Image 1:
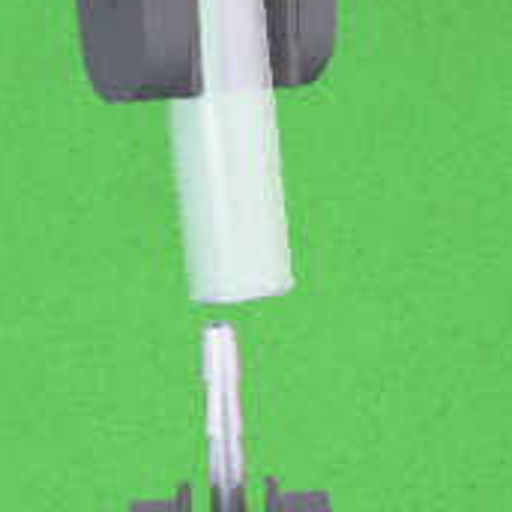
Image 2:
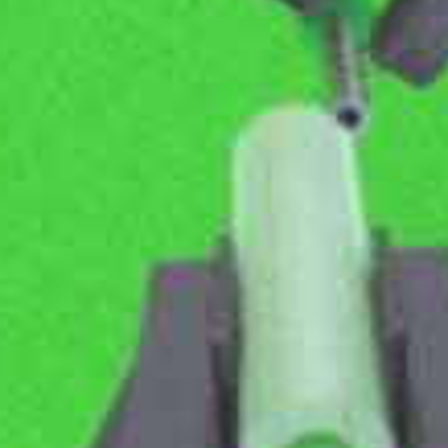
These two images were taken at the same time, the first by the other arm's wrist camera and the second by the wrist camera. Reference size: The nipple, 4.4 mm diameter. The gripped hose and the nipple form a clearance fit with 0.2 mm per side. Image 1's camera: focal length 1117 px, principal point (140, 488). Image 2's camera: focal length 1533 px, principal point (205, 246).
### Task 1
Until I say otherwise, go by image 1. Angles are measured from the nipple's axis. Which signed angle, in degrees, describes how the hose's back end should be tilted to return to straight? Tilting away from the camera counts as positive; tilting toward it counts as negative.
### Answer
-3°
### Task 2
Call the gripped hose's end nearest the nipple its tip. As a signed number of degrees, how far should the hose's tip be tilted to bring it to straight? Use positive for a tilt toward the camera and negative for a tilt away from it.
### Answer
-3°
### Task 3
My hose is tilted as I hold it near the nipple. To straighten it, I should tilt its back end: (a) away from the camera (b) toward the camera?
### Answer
b
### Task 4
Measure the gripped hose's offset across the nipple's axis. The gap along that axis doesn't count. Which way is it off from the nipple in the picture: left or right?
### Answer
Right
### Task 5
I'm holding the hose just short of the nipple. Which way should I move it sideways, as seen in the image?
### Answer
Left.
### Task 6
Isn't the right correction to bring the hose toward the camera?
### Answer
Yes
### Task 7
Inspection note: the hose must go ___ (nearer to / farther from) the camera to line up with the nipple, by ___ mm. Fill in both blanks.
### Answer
Nearer to, 5.1 mm
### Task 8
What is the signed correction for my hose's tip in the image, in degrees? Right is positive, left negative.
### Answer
-4°
